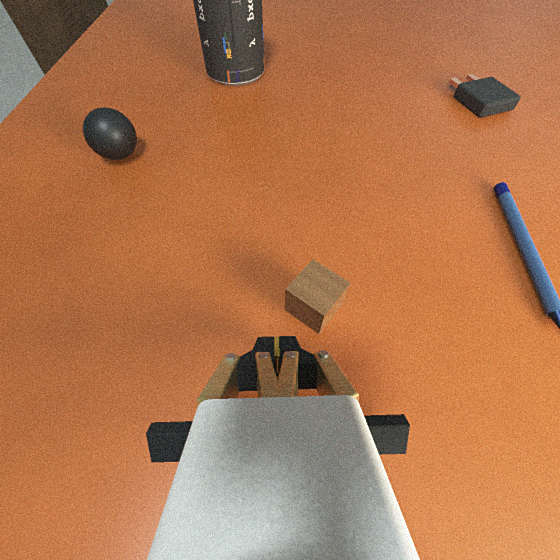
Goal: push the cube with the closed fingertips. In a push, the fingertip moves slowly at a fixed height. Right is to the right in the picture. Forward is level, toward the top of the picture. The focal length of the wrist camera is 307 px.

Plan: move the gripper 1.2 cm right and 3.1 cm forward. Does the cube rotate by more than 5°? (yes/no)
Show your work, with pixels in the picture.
The push goes from (276, 347) to (297, 296).
In the picture, it goes mostly up.
The center of mass is at (315, 297).
The push's line passes left of the center of mass.
Pushing up, left of the center of mass, turns it clockwise.
Answer: yes

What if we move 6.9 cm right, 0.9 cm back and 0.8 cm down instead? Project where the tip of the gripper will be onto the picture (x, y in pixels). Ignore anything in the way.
(403, 369)

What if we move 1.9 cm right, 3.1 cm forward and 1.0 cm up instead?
(309, 288)

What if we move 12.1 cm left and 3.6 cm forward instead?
(74, 290)
